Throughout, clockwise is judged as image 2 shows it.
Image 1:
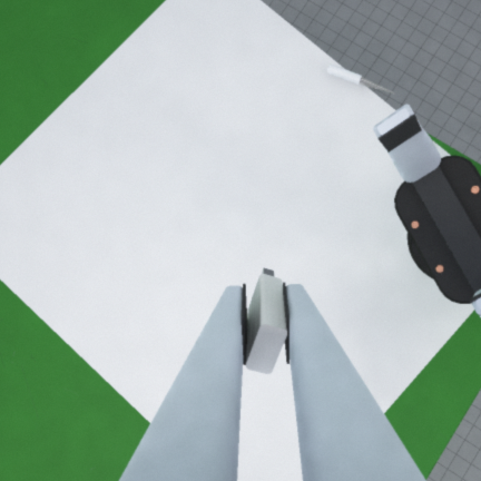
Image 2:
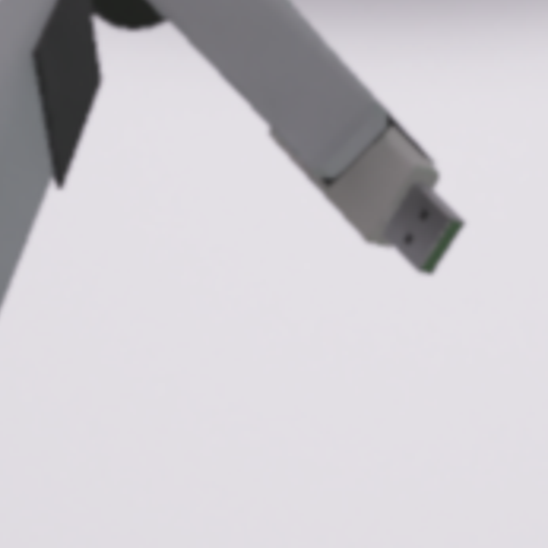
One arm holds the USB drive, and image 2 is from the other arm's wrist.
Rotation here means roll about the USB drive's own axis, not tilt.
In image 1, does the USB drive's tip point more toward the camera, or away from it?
Away

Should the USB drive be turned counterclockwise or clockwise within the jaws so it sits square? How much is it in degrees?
Clockwise, 19 degrees

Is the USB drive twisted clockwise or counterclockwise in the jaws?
Counterclockwise
